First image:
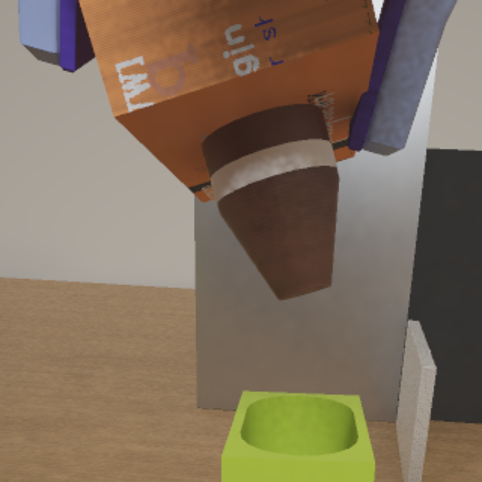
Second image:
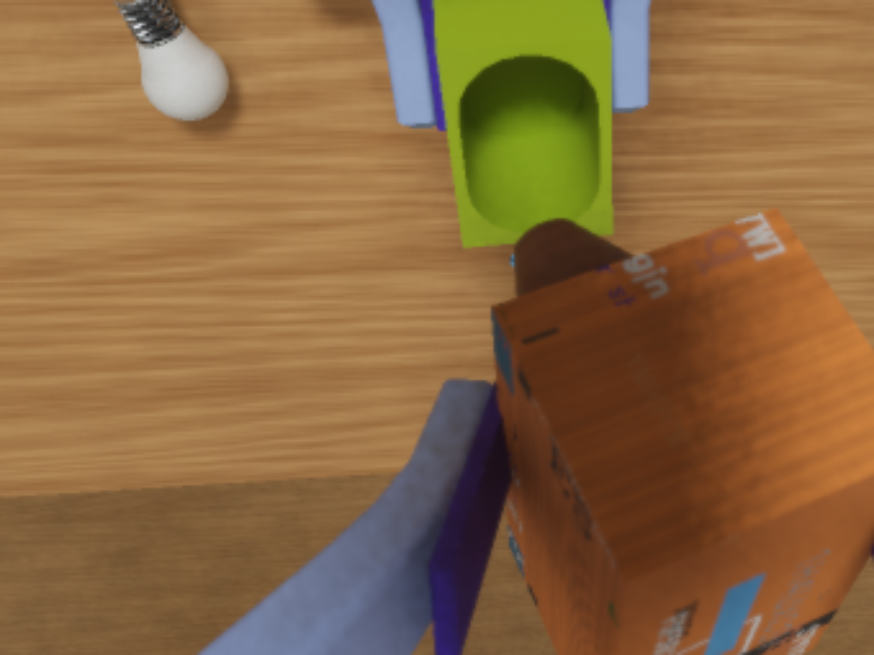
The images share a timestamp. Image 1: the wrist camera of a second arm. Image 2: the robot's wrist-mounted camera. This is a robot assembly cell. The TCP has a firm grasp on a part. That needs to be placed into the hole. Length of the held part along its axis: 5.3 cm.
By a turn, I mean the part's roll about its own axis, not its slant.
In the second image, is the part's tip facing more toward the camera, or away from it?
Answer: away

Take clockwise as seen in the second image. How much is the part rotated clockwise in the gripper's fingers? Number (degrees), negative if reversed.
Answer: 5.0

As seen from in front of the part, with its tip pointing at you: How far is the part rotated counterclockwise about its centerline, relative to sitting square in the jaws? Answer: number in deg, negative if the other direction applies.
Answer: 5.0
